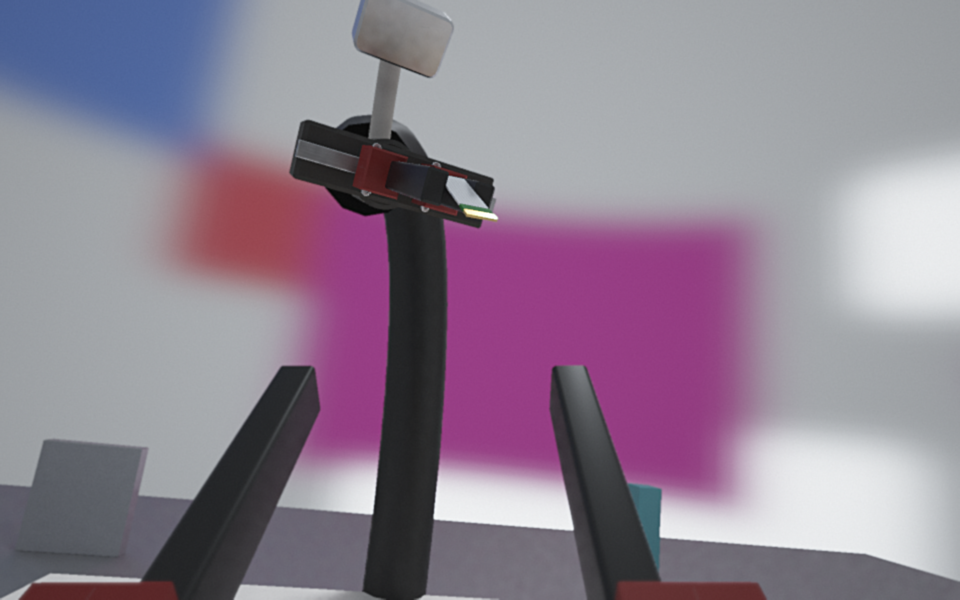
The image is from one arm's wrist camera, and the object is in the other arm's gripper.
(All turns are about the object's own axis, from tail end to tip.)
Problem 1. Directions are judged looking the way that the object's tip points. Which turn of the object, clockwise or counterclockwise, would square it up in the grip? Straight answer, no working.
counterclockwise
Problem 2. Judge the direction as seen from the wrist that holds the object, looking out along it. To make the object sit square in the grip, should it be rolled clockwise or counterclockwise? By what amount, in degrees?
counterclockwise, 5 degrees
